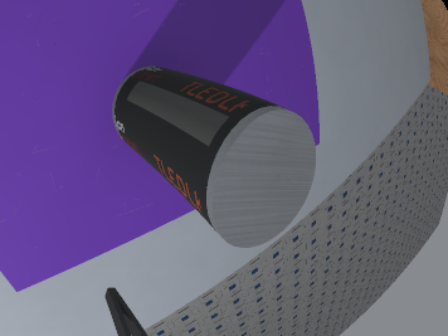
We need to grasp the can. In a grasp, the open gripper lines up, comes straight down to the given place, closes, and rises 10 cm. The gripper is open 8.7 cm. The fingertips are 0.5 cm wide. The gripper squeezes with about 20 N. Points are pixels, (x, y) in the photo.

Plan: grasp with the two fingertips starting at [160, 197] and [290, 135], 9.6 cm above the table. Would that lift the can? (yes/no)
yes
